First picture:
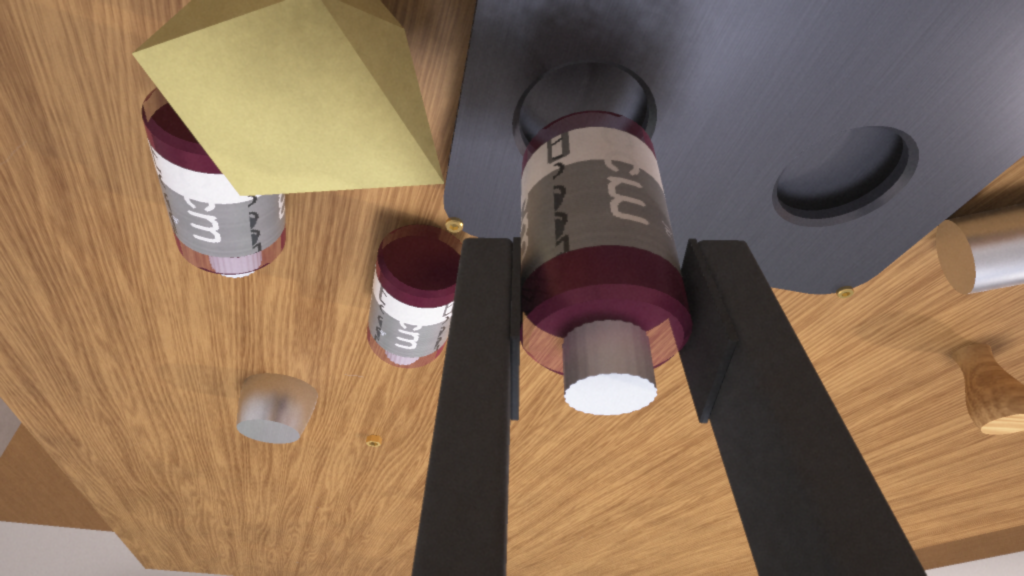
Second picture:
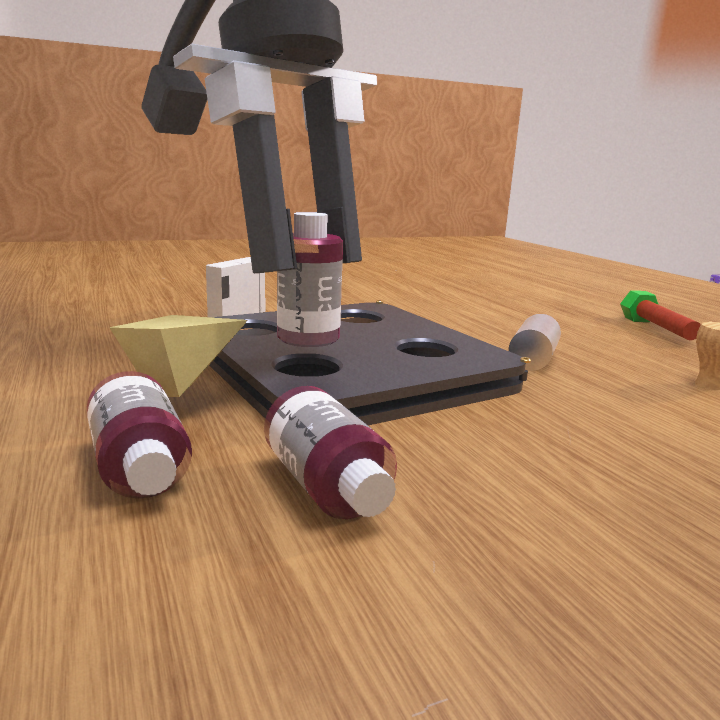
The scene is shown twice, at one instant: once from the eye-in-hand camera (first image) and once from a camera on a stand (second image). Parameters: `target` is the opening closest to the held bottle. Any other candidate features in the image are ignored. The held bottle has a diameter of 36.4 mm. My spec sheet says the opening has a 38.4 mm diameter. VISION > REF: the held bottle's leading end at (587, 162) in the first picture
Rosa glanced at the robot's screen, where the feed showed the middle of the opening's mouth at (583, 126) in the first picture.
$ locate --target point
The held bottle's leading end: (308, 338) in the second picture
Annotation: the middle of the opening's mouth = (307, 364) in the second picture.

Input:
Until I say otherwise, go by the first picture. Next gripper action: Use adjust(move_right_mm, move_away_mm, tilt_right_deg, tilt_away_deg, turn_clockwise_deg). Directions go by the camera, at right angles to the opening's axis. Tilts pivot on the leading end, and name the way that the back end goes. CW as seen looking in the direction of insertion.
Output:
adjust(0.1, -0.4, 0, 0, 0)
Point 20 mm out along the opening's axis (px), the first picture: (588, 171)
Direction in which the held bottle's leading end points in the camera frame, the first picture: [0.02, -0.79, 0.61]
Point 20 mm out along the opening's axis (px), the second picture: (308, 331)
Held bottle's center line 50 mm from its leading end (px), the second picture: (310, 252)
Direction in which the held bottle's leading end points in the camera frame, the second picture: [-0.04, 0.94, 0.33]
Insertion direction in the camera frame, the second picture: [-0.04, 0.95, 0.32]
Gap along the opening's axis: 15.8 mm
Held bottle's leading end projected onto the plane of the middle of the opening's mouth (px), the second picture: (307, 364)
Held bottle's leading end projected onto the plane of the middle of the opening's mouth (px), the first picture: (583, 127)
